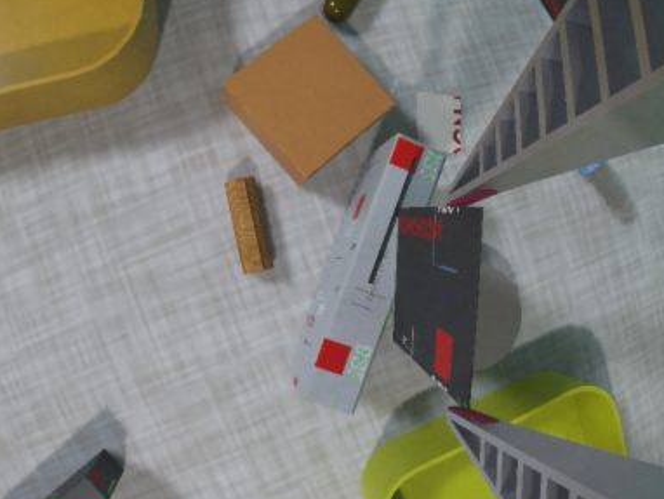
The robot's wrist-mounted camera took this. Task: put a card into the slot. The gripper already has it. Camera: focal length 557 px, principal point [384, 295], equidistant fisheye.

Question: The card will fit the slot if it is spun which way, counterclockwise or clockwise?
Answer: clockwise
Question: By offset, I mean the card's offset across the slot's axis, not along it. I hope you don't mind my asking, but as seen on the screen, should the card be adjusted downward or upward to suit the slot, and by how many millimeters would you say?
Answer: Upward, 22 mm
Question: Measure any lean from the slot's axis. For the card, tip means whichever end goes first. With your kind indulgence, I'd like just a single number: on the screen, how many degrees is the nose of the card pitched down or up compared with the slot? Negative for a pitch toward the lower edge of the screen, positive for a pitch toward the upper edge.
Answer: +5°
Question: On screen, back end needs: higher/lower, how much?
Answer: Higher, 5°
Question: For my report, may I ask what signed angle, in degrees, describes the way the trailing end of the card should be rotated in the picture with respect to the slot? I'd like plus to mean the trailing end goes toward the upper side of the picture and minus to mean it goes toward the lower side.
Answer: +5°
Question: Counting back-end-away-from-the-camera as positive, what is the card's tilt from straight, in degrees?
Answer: -3 degrees
